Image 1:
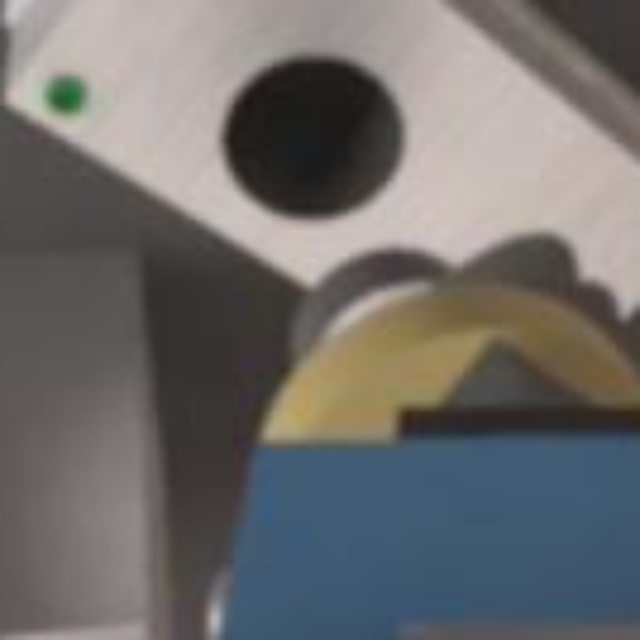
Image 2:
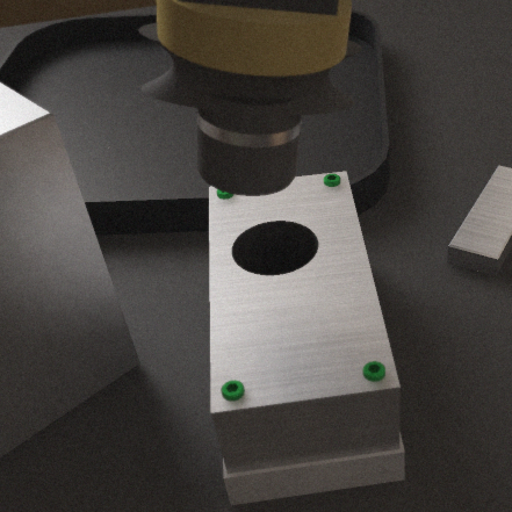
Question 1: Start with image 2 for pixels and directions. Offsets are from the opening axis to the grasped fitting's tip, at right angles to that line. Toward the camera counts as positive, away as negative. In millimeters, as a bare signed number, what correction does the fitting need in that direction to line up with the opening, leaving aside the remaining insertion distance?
-10.4
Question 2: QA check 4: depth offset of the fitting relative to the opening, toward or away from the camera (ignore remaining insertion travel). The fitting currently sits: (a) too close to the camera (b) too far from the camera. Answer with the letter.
a
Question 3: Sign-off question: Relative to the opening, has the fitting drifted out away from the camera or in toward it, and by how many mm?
In toward the camera, 10.4 mm
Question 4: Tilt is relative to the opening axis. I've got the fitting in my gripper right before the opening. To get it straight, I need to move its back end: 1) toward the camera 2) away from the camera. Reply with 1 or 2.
1
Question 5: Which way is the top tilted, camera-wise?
Away from the camera.
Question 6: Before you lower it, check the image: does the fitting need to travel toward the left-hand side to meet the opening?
No
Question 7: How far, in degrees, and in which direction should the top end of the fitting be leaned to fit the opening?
10.6° to the left
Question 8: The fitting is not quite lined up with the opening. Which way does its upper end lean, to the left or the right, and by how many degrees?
To the right, 10.6°
